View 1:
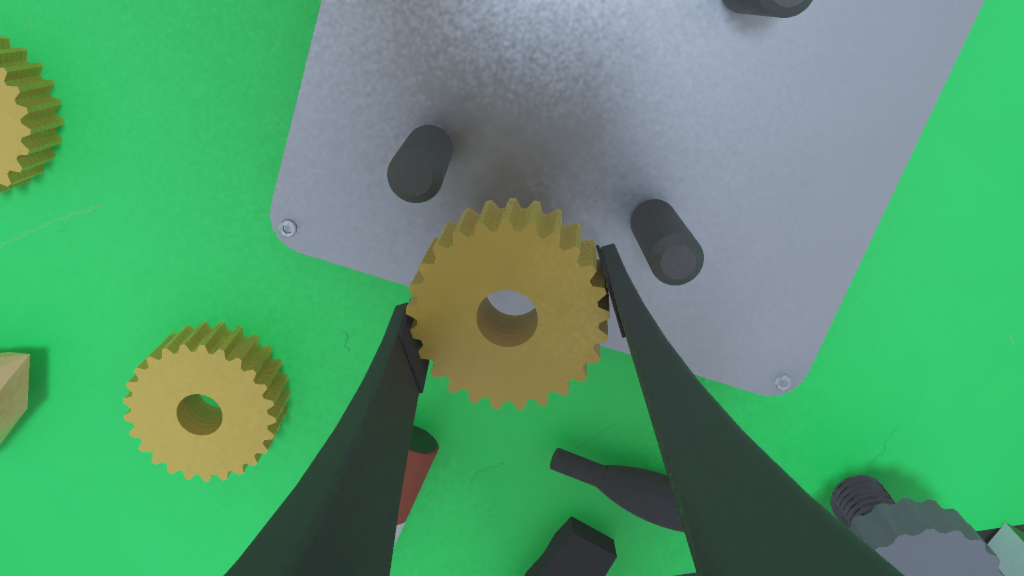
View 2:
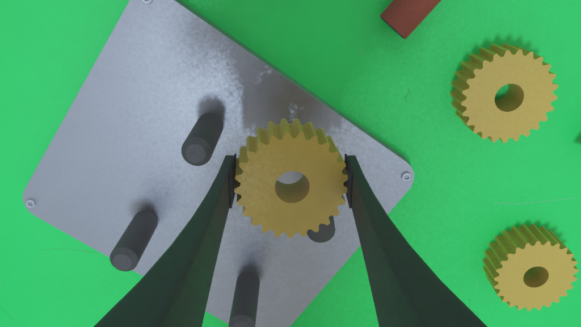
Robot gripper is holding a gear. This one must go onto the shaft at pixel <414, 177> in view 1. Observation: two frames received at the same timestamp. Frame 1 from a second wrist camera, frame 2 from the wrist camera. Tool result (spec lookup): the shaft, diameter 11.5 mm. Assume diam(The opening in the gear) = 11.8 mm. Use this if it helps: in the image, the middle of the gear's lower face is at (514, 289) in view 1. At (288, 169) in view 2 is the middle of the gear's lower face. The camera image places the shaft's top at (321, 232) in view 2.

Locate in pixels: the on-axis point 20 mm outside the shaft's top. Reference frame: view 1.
(402, 199)

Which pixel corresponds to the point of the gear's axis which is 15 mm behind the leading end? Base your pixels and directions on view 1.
(507, 316)

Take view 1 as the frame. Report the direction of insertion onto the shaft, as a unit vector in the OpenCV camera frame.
[0.00, -0.32, 0.95]

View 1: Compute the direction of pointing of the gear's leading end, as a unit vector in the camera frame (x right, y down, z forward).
[0.08, -0.35, 0.93]

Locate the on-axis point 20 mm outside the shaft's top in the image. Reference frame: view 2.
(323, 260)

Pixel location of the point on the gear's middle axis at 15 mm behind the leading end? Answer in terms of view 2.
(291, 185)

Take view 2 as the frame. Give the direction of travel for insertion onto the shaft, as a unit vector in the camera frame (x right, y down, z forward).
[0.01, -0.37, 0.93]

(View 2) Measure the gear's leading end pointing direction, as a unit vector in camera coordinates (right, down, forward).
[-0.08, -0.36, 0.93]

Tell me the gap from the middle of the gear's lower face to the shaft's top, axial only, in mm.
2.4 mm

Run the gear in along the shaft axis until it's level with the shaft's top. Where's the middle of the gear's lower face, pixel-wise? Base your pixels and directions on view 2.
(288, 166)

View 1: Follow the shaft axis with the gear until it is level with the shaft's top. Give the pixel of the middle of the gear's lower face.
(513, 285)

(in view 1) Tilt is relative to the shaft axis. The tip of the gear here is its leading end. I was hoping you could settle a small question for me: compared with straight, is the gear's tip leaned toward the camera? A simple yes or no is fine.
Yes

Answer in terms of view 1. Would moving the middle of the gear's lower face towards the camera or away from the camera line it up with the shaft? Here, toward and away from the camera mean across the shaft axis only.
Towards

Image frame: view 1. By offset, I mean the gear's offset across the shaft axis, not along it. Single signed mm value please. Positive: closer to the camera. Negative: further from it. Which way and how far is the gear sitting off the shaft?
-18.4

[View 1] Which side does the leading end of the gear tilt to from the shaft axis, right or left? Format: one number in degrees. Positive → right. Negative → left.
4

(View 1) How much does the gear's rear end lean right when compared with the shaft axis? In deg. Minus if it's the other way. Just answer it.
-4

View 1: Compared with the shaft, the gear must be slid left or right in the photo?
Left

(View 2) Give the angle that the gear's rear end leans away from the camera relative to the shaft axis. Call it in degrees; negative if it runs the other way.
0
